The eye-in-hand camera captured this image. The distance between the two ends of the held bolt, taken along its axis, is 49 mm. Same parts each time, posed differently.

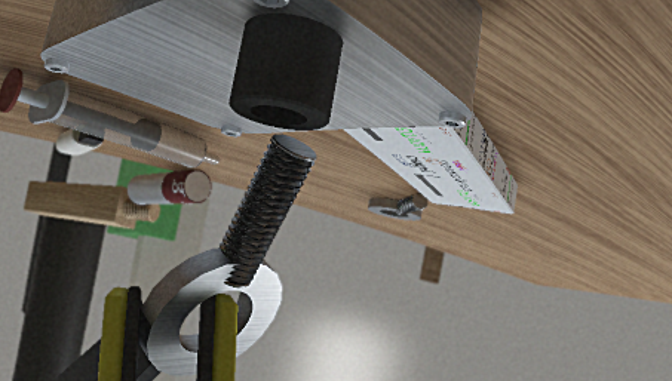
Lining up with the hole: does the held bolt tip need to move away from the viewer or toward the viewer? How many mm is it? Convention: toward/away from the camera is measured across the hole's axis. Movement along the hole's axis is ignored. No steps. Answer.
toward, 4.6 mm
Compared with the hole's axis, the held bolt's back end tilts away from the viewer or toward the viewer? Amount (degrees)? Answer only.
away, 31°
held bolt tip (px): (295, 145)
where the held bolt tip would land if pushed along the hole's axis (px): (298, 127)
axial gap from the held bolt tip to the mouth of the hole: 3.0 mm

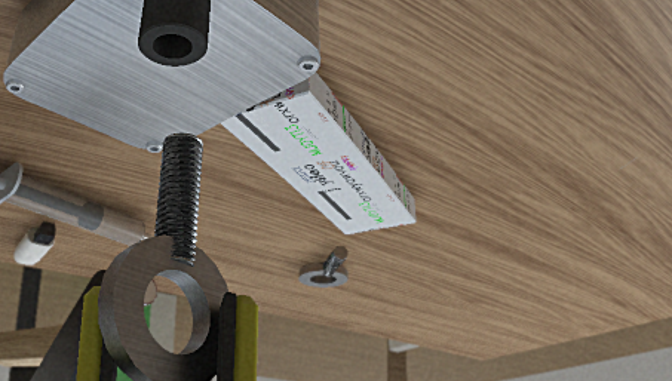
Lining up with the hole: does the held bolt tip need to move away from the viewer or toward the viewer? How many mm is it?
away, 2.5 mm
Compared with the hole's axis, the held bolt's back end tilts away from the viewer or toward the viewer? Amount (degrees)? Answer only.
0°
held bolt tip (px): (183, 142)
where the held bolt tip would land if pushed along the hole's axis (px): (191, 40)
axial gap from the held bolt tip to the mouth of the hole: 26.3 mm

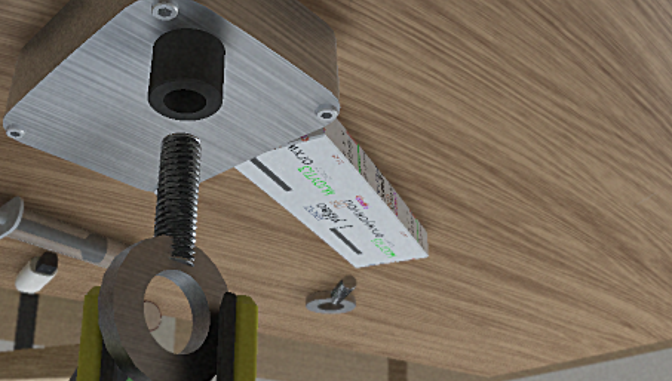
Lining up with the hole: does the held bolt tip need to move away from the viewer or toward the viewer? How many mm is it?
0.0 mm
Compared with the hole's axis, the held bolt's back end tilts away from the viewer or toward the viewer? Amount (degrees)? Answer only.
0°
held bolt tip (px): (181, 142)
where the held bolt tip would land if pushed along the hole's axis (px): (184, 101)
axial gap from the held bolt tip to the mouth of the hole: 9.8 mm

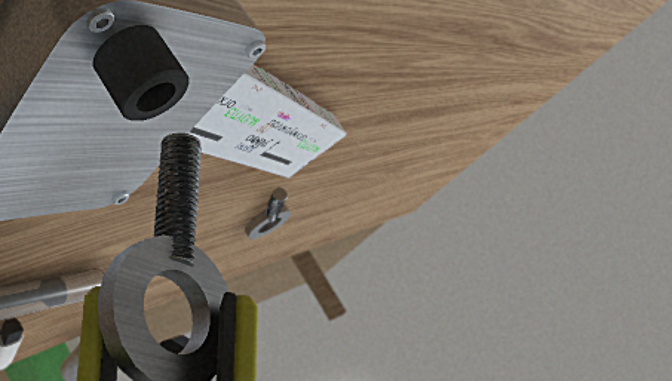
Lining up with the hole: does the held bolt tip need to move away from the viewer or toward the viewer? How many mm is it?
toward, 1.9 mm
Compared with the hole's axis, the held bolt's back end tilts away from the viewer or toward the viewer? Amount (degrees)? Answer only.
toward, 12°
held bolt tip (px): (181, 142)
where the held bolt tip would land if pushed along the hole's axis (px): (156, 102)
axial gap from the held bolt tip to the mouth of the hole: 10.6 mm

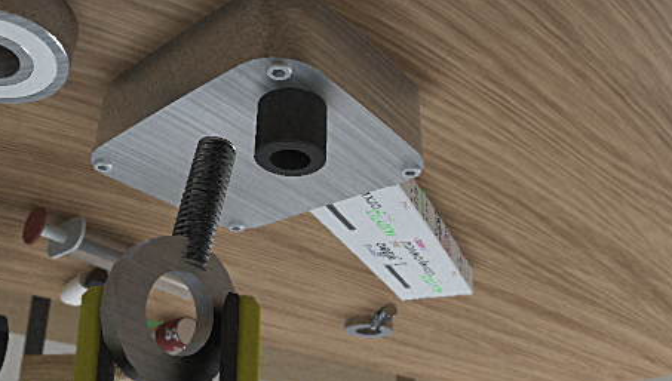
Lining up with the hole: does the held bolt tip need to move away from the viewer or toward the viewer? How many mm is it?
away, 9.5 mm
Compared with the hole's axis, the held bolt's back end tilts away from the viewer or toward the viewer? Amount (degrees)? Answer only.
0°
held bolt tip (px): (217, 146)
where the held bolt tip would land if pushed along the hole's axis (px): (219, 130)
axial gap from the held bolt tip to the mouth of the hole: 3.8 mm
